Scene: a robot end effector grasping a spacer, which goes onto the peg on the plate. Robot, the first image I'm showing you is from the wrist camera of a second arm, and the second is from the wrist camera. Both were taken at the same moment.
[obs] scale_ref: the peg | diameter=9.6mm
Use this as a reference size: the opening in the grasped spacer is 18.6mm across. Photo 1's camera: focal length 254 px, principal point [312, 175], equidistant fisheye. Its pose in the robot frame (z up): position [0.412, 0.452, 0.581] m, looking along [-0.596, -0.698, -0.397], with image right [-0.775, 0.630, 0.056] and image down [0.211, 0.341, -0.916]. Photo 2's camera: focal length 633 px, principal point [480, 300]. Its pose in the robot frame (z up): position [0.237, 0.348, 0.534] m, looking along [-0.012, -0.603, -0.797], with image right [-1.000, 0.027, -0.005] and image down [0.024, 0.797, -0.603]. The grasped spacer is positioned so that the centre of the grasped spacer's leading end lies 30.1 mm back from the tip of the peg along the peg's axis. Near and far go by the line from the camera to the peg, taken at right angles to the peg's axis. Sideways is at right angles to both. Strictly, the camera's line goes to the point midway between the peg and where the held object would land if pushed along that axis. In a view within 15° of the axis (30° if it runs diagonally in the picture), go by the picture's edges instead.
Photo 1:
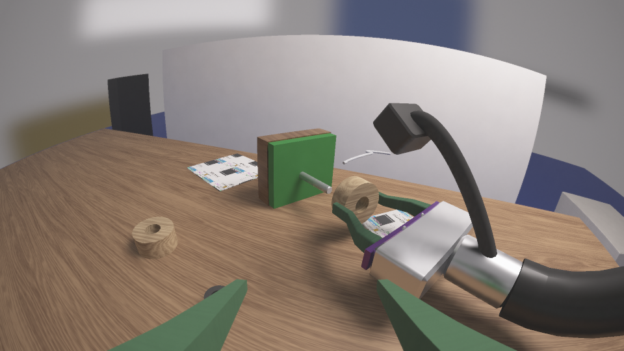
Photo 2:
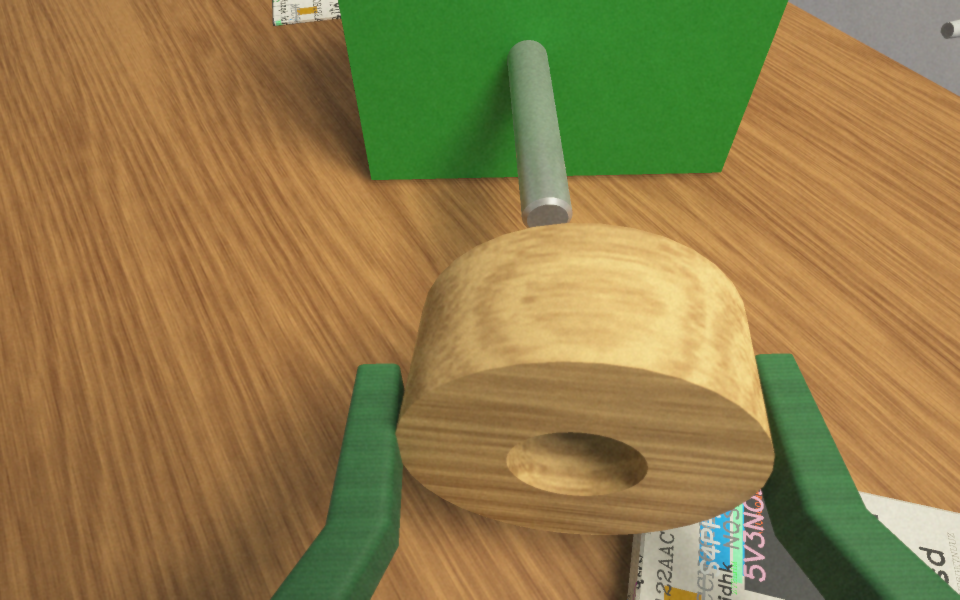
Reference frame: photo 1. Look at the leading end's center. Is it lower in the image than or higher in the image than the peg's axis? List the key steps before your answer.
Leading end at [349, 196], peg at [329, 190]
Gap along the axis ≈ 30.1 mm
Pushed straight on, it lands at [330, 186]
Its miss has a component of 4.1 px toward the top of the picture
Scale that way ≈ 0.85 px/mm
Offset = 4.1 / 0.85 = 4.8 mm
Final answer: higher
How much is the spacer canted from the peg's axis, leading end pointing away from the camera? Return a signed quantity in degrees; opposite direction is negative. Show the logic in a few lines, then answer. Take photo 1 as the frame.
If it were straight, the spacer would be seen about 55° from end-on
It's seen about 47° from end-on
Its rear end leans 55 - 47 = 8° nearer to the camera, so its leading end points further from the camera
Final answer: +8
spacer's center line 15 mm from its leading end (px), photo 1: [358, 202]
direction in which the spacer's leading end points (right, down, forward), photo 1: [-0.52, -0.32, 0.79]
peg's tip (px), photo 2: [547, 219]
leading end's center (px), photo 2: [578, 337]
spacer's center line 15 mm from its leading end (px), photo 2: [576, 423]
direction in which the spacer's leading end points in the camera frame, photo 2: [0.11, -0.76, 0.64]
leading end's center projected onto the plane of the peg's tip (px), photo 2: [558, 201]
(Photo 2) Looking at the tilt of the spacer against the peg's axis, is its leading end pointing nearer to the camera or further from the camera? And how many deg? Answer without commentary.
4 degrees further
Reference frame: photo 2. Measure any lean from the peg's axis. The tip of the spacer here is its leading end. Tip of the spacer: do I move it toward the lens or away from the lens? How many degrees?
Toward the lens, 4°
